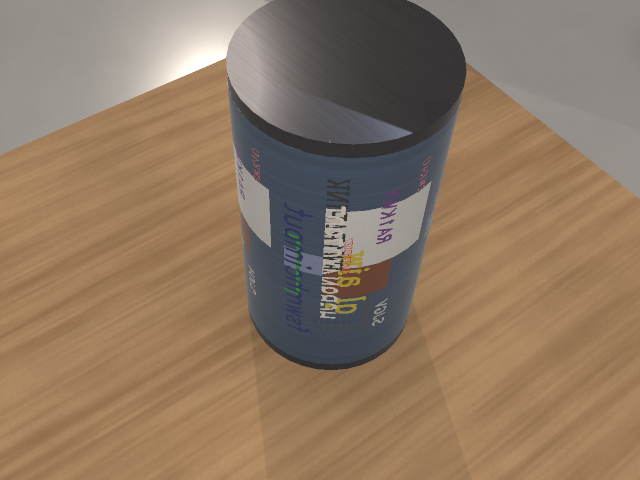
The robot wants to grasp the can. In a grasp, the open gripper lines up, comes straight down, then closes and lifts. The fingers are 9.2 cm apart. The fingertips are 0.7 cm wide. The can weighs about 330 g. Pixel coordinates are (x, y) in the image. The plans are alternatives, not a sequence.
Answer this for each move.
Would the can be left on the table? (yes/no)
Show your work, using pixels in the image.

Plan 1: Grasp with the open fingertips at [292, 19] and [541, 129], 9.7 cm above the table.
Way in: clear.
The fingers overlap it by 2.5 cm from their tips.
They meet a corner or a slope.
That's too steep for friction to hold.
Answer: yes

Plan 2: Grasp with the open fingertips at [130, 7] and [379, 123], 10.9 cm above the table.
Way in: a finger hits the can at [389, 82].
Answer: yes
